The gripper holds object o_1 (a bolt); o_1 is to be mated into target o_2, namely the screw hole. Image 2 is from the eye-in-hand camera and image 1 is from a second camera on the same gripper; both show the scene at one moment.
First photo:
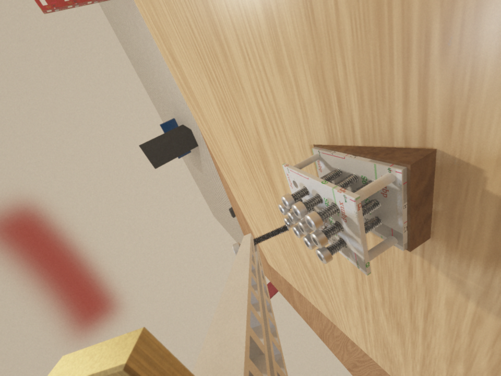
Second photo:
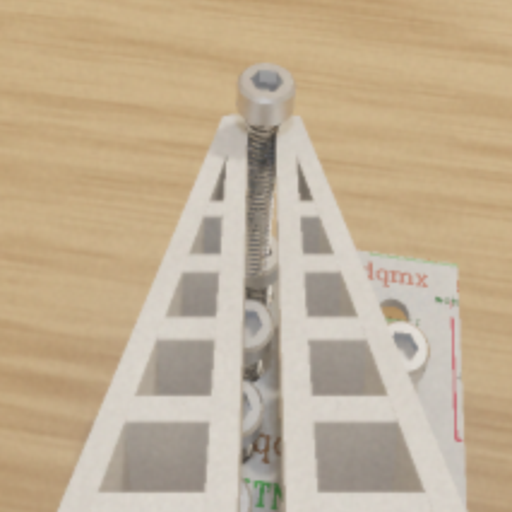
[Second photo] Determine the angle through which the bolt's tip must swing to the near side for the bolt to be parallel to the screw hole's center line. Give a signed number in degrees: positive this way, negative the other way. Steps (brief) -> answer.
If it were straight, the bolt would be seen about 28° from end-on
It's seen about 37° from end-on
Its back end leans 37 - 28 = 9° to the far side, so its tip points to the near side
=> -9
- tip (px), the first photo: (287, 227)
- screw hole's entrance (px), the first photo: (295, 184)
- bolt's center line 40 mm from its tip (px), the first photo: (239, 248)
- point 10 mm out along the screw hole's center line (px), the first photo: (283, 191)
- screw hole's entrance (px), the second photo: (392, 315)
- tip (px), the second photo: (251, 264)
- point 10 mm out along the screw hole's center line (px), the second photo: (399, 289)
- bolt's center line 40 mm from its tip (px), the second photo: (265, 99)
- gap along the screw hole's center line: 17.8 mm
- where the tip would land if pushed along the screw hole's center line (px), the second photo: (249, 311)
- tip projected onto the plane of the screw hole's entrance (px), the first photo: (307, 215)

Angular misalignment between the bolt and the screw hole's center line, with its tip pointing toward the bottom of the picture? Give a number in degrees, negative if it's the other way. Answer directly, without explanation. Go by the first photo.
6

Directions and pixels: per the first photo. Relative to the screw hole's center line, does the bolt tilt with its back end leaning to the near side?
no

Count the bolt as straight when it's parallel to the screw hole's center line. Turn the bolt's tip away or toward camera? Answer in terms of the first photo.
away
